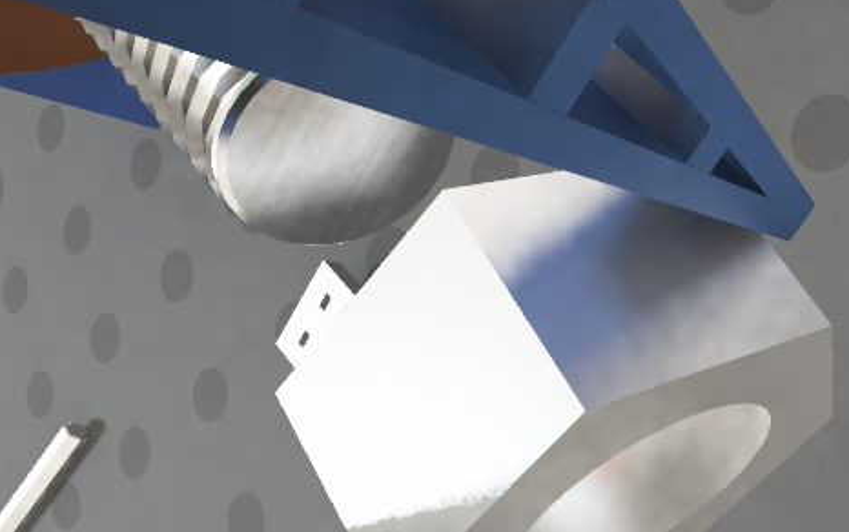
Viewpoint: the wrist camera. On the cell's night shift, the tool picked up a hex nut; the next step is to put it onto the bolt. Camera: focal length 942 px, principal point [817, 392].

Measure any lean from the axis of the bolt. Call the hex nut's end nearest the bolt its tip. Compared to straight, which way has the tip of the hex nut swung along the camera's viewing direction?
Toward the camera

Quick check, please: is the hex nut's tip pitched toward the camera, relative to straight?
Yes

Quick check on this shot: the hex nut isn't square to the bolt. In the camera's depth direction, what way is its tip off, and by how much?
Toward the camera, 4.3°

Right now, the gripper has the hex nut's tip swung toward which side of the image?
Right

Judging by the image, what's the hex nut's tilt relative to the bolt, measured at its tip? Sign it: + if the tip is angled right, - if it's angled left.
8.4°

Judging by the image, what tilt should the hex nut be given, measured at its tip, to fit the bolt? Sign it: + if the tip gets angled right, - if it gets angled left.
-8.4°

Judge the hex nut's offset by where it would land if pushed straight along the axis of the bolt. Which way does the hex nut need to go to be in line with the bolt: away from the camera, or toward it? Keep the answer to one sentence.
It needs to go toward the camera.

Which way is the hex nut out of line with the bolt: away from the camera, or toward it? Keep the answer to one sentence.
It is out of line away from the camera.

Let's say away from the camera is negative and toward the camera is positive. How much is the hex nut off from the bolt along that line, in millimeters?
-3.9 mm

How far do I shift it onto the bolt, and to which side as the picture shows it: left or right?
1.9 mm to the left

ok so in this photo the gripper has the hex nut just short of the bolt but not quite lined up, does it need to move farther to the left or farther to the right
farther to the left

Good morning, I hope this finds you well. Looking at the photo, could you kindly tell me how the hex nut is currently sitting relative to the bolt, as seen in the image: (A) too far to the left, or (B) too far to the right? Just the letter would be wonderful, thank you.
B
